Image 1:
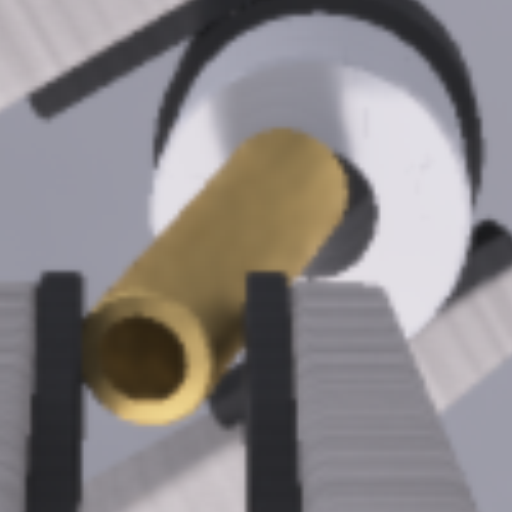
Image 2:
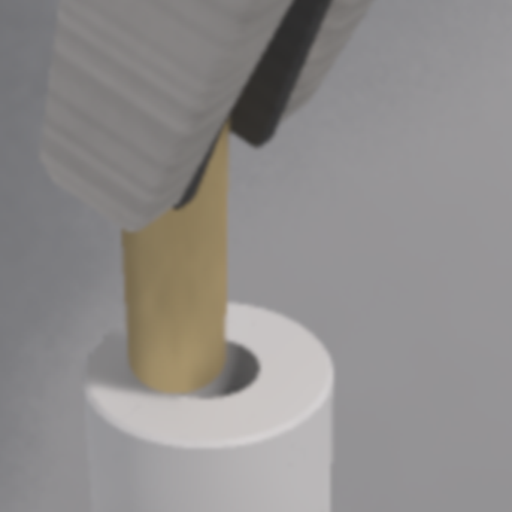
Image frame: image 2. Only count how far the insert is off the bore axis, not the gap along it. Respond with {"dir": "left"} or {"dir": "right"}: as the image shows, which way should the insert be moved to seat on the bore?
{"dir": "right"}

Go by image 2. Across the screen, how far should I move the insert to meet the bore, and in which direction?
2 mm to the right

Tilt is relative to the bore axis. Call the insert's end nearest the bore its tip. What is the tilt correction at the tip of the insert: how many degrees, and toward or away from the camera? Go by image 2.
16° toward the camera
